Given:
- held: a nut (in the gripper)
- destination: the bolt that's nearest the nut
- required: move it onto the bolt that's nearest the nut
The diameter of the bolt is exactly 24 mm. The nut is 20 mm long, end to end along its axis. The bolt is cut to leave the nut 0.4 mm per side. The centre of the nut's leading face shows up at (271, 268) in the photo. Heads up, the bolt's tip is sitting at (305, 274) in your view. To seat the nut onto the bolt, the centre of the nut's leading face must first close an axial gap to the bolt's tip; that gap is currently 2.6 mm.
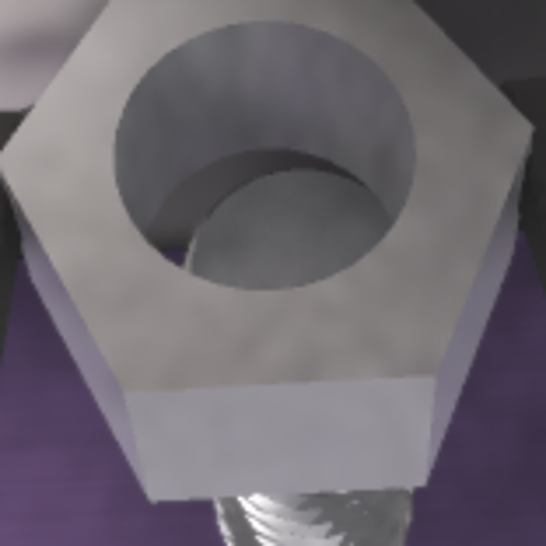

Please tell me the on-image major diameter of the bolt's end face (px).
233
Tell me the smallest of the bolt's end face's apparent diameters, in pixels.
222
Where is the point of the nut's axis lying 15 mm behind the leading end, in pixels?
(265, 179)
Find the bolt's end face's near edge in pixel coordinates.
(312, 394)
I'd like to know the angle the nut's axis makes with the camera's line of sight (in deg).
28
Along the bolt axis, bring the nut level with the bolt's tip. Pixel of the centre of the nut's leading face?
(272, 281)
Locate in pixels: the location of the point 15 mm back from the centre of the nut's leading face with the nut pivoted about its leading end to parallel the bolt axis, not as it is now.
(265, 179)
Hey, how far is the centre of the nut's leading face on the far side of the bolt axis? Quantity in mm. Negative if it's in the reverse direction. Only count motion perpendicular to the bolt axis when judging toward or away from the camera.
-0.6
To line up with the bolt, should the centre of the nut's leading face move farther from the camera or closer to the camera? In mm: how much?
0.6 mm farther
